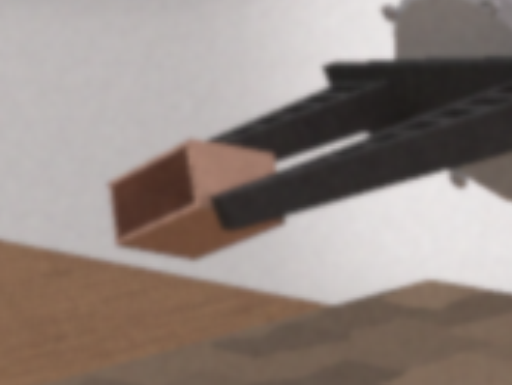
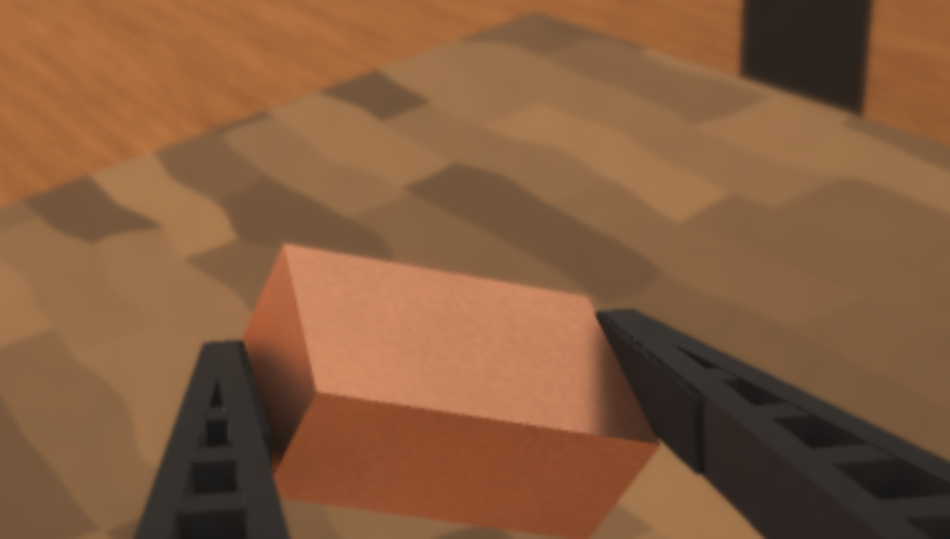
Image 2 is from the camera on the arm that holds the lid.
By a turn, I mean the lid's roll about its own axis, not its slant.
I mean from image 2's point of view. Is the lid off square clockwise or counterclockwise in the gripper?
clockwise
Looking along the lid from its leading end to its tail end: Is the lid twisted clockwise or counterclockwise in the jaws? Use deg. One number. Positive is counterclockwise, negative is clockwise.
19
